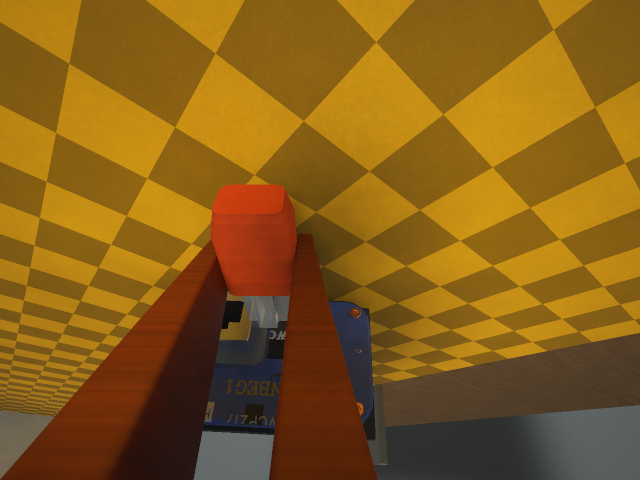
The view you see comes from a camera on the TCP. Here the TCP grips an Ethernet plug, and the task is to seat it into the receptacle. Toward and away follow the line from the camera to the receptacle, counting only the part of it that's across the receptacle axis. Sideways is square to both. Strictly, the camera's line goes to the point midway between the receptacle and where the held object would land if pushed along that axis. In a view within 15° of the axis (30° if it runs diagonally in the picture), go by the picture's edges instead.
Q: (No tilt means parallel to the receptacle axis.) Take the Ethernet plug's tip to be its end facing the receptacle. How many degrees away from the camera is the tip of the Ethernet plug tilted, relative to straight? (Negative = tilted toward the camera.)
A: -8°

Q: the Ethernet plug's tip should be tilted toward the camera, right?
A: no

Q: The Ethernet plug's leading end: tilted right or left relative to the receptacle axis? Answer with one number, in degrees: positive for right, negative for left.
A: -5

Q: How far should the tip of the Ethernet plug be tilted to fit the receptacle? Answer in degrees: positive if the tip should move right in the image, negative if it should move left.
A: +5°

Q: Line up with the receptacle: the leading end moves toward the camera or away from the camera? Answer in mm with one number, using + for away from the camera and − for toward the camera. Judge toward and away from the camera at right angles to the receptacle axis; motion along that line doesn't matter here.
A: 9.9

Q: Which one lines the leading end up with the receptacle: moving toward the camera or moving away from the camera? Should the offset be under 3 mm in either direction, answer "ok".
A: away
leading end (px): (270, 311)
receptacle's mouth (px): (222, 310)
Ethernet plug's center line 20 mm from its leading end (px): (262, 264)
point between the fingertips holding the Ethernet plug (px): (265, 242)
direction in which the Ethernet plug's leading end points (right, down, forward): [0.00, 0.73, 0.69]
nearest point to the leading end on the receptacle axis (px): (218, 303)
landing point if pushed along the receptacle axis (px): (273, 318)
